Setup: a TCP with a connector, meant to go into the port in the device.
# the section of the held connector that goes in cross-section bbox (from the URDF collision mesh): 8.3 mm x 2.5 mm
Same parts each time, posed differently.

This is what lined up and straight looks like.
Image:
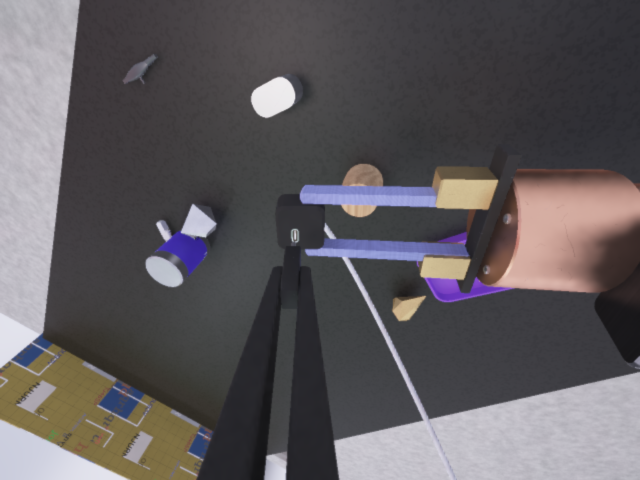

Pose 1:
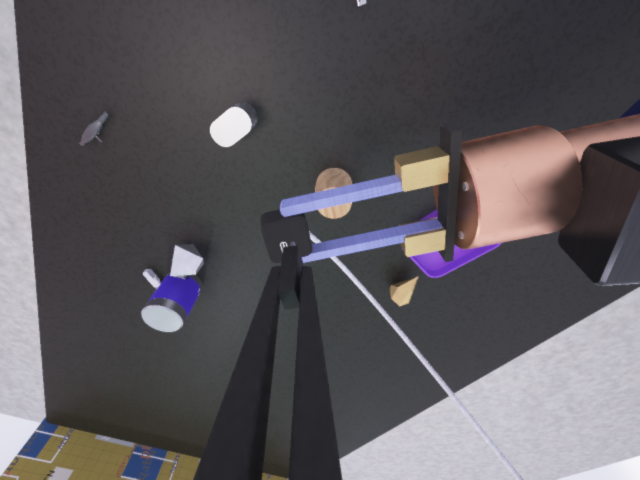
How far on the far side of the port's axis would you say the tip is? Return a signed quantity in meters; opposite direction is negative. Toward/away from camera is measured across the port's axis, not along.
-0.0117

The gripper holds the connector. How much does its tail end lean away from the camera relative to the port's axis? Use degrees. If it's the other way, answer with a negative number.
2.0

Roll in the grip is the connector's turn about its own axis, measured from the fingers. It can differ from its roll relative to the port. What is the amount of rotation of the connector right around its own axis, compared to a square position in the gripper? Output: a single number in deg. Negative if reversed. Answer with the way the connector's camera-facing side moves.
-12.0

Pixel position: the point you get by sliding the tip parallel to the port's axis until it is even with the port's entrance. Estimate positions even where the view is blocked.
(290, 231)

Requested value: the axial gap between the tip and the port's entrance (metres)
0.0173 m

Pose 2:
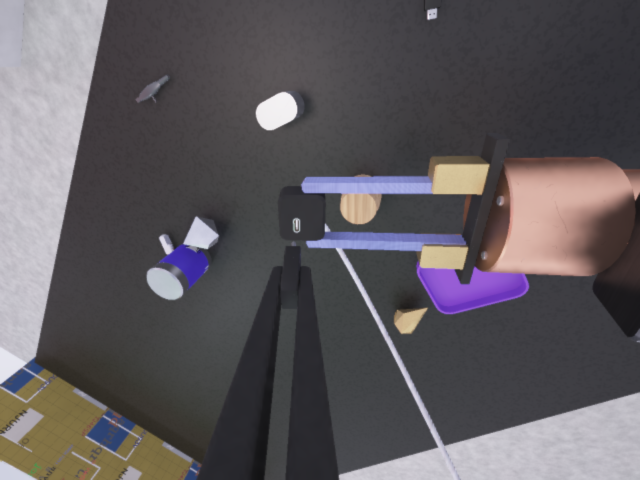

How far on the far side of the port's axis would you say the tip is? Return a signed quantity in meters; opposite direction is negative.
0.0039

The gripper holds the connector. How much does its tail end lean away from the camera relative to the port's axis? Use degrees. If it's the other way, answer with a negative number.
5.6

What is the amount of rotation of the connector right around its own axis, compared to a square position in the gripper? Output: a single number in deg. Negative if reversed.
0.0

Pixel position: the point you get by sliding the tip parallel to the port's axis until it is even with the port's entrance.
(295, 230)

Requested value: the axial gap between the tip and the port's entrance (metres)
0.0189 m

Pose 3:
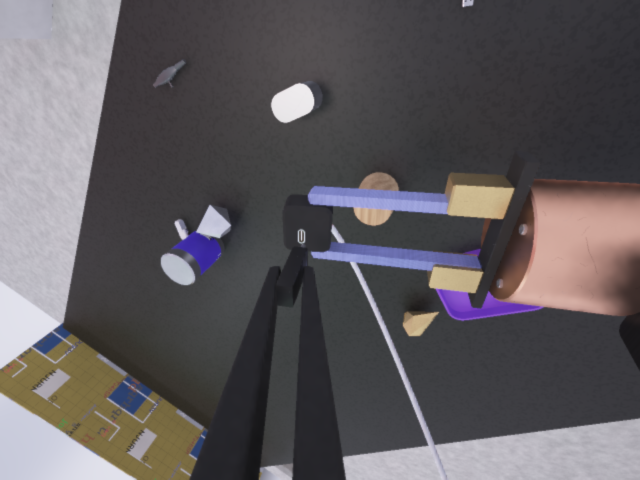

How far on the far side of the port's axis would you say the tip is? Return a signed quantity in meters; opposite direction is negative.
0.0023

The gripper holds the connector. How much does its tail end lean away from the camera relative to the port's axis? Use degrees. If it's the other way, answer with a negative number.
-1.6

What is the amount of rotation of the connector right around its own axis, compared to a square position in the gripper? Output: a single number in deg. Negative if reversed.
0.5

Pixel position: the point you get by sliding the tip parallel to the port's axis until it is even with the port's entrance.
(305, 240)

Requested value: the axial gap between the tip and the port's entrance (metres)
0.0093 m

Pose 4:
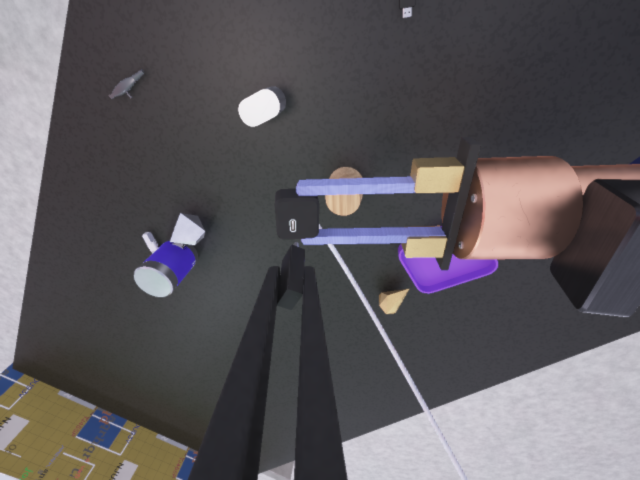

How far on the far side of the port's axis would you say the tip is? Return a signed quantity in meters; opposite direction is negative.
-0.0046

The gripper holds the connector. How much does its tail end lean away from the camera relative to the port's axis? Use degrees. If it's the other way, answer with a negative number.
2.5

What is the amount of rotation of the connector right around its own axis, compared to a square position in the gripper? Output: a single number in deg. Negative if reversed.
26.9

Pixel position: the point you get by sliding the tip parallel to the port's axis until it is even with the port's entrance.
(292, 219)

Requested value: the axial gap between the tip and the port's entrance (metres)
0.0309 m

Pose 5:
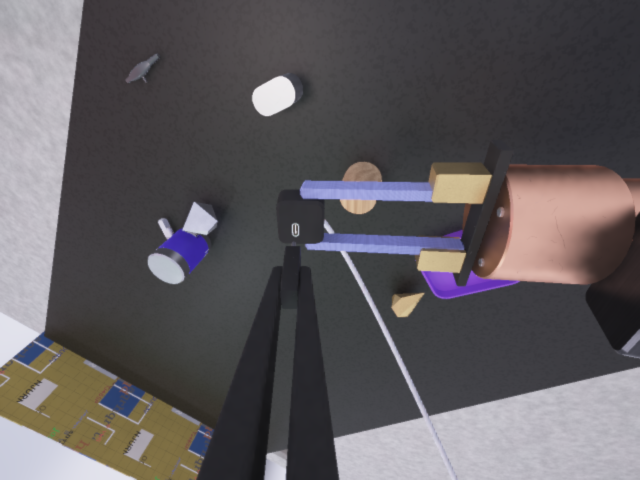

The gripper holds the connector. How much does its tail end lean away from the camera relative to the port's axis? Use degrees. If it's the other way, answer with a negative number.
-0.3

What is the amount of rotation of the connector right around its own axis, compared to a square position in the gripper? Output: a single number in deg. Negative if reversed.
0.0

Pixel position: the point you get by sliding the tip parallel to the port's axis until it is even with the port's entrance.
(295, 229)

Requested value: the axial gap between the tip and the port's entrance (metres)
0.0172 m

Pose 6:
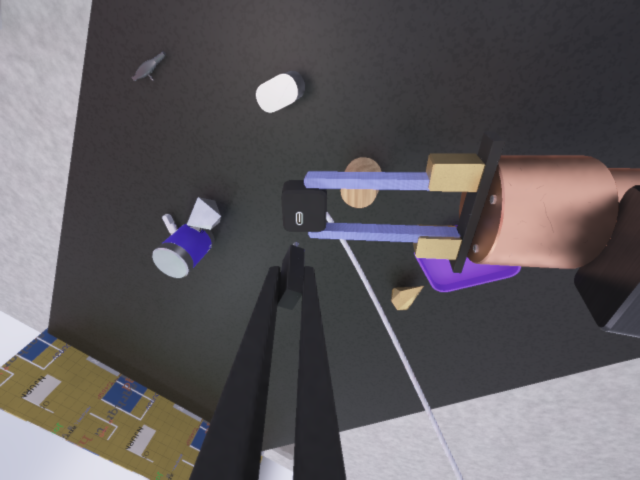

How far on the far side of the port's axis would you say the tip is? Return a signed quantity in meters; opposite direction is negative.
0.0009

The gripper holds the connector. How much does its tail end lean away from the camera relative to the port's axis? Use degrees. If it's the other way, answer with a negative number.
0.0

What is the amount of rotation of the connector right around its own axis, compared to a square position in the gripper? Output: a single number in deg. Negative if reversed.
24.2

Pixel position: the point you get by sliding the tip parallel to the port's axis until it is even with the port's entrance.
(296, 219)

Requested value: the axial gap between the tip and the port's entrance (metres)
0.0292 m

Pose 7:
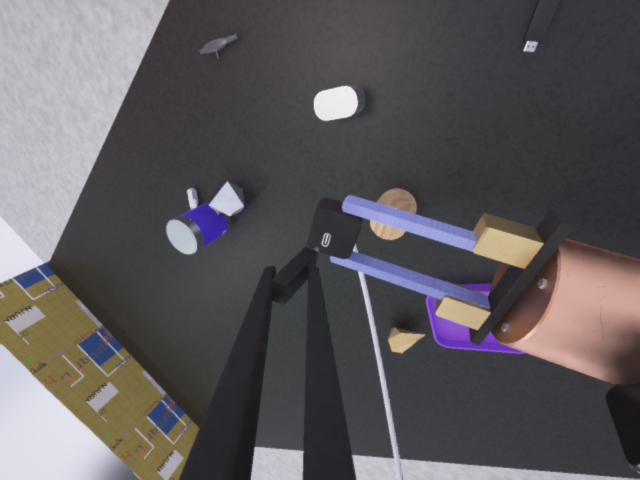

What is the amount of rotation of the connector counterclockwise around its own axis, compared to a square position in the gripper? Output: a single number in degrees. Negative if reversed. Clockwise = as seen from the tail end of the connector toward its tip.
-7.4

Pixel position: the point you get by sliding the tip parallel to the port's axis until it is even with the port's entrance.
(320, 238)

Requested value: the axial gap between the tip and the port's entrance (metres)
0.0139 m
